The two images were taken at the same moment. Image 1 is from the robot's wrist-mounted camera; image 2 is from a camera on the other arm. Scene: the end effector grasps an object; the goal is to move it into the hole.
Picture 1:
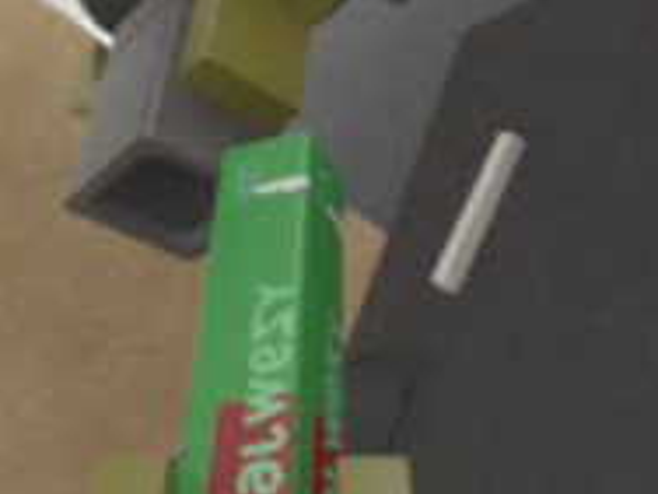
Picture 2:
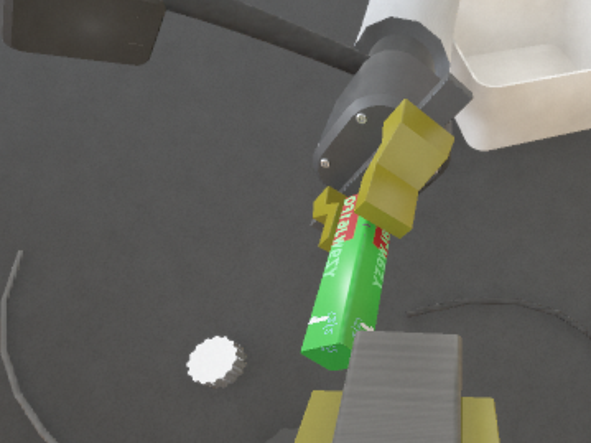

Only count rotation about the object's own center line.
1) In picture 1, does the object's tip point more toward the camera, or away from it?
Away

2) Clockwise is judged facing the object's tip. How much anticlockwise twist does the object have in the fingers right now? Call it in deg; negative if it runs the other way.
-22

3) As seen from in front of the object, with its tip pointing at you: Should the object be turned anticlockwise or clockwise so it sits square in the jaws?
Anticlockwise

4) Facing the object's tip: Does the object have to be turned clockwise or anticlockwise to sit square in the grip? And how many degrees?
22° anticlockwise

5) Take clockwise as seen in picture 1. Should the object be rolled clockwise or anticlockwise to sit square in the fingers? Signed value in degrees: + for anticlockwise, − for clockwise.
-22
